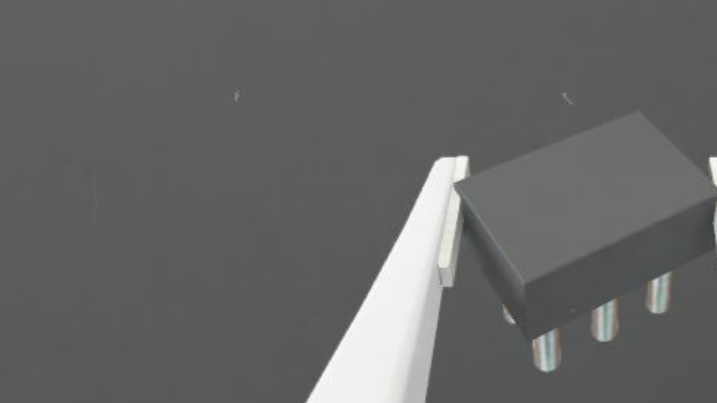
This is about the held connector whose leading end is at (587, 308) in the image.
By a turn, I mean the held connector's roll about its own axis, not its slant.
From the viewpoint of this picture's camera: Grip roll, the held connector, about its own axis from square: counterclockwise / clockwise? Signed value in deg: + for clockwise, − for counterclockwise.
-31
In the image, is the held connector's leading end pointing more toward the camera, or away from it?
Away
